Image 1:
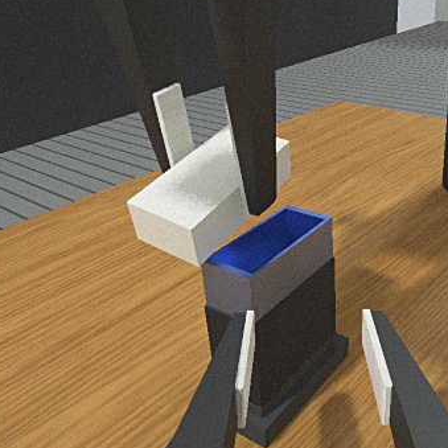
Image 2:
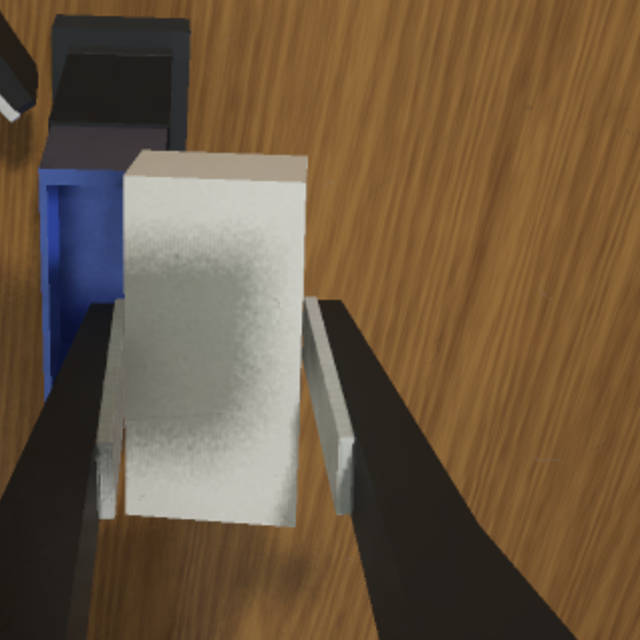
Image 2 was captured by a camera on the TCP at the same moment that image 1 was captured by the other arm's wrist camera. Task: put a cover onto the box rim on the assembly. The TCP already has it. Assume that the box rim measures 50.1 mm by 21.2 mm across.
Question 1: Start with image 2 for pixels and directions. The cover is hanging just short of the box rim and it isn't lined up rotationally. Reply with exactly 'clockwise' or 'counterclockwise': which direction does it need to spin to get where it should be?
clockwise

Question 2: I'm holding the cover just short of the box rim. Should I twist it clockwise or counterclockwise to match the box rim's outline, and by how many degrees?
Clockwise, 2 degrees.

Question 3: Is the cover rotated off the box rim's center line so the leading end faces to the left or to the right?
Right

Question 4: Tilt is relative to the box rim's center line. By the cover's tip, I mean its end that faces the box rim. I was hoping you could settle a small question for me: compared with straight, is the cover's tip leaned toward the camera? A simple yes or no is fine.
No

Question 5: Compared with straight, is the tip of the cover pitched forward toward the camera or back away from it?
The tip is pitched back away from the camera.

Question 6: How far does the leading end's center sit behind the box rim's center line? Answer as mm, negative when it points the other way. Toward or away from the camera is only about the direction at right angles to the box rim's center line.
-2.9

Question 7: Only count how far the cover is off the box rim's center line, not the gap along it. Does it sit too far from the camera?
No.

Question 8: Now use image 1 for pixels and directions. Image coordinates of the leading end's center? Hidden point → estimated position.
[219, 206]

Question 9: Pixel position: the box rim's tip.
[270, 237]

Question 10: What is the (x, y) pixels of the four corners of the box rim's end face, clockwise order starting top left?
[200, 261], [287, 204], [332, 217], [249, 279]

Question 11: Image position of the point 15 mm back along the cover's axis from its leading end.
[213, 173]

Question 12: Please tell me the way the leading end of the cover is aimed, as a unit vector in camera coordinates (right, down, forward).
[0.03, 0.76, 0.65]

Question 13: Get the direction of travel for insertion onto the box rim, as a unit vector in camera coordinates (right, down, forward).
[0.04, 0.89, 0.45]

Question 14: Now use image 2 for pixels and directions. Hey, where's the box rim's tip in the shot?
[101, 297]

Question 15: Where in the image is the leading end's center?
[222, 313]

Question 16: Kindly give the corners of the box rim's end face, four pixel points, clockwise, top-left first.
[38, 168], [165, 172], [158, 412], [44, 410]

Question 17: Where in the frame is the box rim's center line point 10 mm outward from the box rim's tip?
[97, 330]

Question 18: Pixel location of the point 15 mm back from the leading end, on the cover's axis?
[212, 351]

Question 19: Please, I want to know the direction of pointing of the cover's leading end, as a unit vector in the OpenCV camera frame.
[0.11, -0.20, 0.97]

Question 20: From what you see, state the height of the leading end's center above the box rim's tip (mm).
8.6 mm

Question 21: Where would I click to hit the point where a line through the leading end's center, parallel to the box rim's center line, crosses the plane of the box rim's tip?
[220, 286]

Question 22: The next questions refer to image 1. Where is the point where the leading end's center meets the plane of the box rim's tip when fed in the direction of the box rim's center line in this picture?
[221, 227]
